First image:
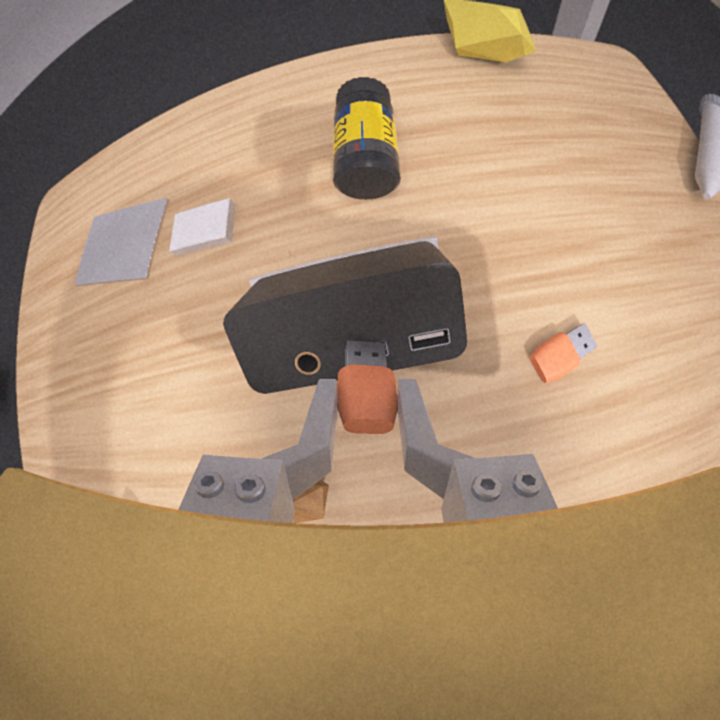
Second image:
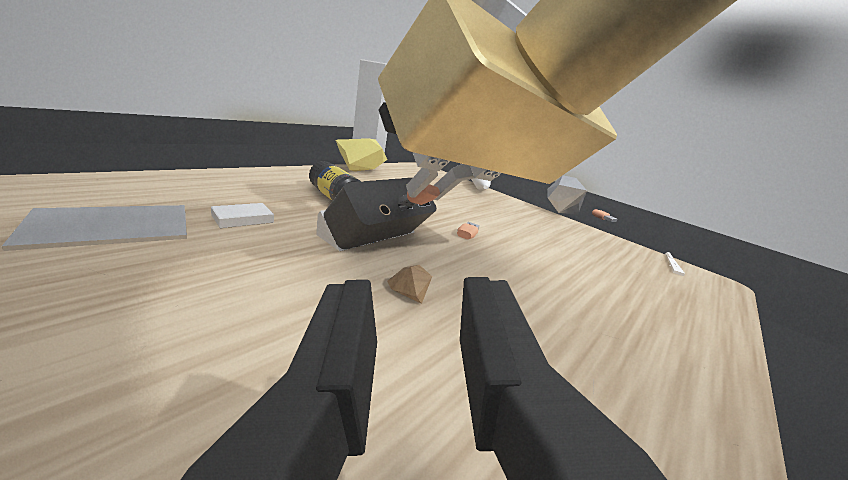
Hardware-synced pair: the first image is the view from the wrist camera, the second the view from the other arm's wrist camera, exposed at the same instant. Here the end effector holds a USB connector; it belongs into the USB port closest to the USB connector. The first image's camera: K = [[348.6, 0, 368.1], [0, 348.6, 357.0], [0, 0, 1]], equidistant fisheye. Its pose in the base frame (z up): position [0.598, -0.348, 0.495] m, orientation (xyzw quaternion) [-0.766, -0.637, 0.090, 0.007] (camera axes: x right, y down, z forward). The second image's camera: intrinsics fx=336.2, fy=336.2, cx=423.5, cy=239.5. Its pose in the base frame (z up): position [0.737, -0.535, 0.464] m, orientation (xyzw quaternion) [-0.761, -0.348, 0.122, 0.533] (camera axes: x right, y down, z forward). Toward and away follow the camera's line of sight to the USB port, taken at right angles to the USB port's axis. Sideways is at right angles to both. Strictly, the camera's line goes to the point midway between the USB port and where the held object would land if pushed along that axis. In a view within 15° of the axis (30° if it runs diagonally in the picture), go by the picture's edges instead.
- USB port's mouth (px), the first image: [367, 351]
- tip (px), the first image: [365, 346]
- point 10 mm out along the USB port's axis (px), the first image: [367, 367]
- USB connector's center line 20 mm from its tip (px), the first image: [367, 396]
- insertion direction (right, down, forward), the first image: [0.00, -0.49, 0.87]
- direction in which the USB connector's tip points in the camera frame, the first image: [-0.04, -0.72, 0.69]
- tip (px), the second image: [404, 202]
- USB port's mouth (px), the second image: [405, 206]
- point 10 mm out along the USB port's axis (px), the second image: [413, 198]
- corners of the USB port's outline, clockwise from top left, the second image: [398, 204], [409, 202], [412, 208], [401, 210]
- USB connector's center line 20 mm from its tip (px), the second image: [422, 194]
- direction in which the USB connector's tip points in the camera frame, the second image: [-0.68, 0.20, 0.71]
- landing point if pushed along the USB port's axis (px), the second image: [403, 203]
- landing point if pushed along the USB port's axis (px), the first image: [365, 344]
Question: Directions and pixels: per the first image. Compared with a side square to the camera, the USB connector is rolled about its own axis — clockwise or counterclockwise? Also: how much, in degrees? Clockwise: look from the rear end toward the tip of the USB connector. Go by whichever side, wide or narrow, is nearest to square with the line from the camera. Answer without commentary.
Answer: 9 degrees clockwise
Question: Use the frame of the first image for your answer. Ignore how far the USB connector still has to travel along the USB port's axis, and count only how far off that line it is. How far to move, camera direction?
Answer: 3 mm away from the camera.
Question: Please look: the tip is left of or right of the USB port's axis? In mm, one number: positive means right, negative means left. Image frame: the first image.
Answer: -1
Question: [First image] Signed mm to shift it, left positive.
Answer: -1 mm
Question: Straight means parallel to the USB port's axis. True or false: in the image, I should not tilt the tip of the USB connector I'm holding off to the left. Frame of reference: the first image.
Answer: True
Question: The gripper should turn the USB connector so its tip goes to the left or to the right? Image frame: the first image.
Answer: So the tip goes to the right.
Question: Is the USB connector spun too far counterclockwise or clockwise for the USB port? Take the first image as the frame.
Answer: Clockwise
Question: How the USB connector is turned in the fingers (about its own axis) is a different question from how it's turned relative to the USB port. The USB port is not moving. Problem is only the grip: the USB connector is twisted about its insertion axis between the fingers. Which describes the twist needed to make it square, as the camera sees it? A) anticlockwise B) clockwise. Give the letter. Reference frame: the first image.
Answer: A
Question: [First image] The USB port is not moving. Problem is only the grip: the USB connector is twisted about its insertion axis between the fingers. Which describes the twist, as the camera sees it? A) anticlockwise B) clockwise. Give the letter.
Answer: B
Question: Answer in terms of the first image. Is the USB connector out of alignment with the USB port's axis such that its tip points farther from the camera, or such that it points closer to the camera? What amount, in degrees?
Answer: 17 degrees closer
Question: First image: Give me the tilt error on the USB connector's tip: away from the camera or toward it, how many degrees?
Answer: Toward the camera, 17°
